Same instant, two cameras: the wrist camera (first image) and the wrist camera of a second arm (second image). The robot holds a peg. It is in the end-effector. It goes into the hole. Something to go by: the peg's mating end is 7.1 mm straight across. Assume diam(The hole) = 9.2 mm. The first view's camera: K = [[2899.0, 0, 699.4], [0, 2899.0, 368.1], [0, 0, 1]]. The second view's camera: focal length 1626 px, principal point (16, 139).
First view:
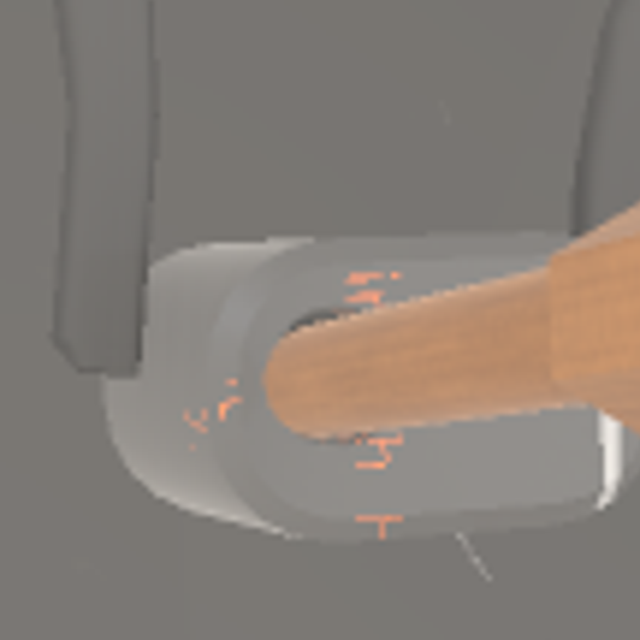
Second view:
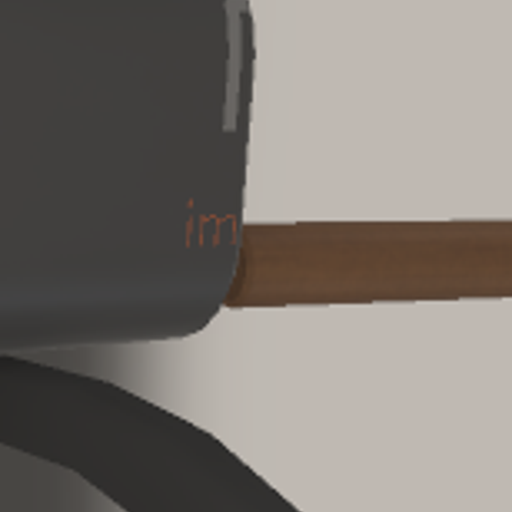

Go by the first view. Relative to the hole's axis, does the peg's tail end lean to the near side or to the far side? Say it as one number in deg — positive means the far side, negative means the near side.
-1.3
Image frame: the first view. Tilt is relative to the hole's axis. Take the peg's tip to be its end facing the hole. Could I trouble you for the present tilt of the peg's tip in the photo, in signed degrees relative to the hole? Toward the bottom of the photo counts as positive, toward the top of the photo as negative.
+4.8°
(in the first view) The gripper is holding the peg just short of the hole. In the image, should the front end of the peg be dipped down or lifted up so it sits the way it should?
up
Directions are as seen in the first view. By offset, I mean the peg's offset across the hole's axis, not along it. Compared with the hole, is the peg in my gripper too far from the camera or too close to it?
It's too close to the camera.
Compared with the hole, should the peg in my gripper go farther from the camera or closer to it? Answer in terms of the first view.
It should go farther from the camera.
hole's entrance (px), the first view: (337, 376)
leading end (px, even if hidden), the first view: (317, 381)
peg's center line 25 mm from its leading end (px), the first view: (451, 356)
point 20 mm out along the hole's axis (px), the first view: (445, 386)
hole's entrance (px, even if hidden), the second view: (183, 234)
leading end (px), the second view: (224, 265)
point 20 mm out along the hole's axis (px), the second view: (367, 225)
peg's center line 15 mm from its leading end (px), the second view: (369, 262)
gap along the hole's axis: 4.6 mm
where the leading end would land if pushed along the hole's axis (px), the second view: (180, 268)
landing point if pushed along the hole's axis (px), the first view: (295, 379)
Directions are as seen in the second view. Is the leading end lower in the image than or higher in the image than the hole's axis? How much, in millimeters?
lower, 2.8 mm
